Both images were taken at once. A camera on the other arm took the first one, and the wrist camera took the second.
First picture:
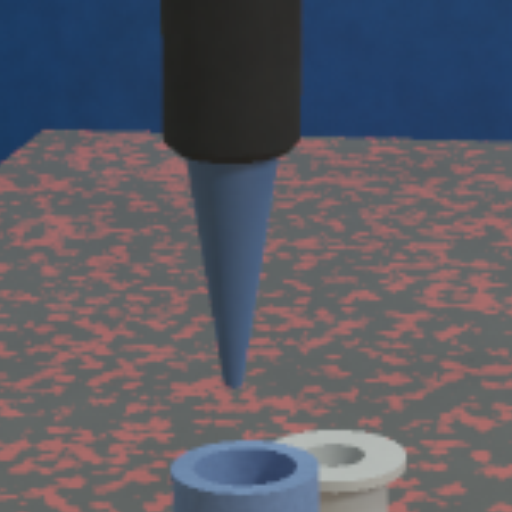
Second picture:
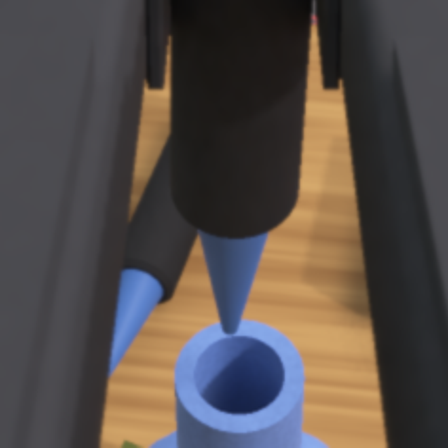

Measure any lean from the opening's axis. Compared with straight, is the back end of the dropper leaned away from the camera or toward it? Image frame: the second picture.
Toward the camera

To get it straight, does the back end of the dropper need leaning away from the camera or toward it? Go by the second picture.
Away from the camera

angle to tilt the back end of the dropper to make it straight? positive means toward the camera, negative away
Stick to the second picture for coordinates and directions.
-1.7°

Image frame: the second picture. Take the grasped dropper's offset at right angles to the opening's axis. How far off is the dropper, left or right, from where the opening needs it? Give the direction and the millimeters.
1.1 mm left

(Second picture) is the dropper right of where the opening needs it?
no

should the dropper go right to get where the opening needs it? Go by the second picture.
yes
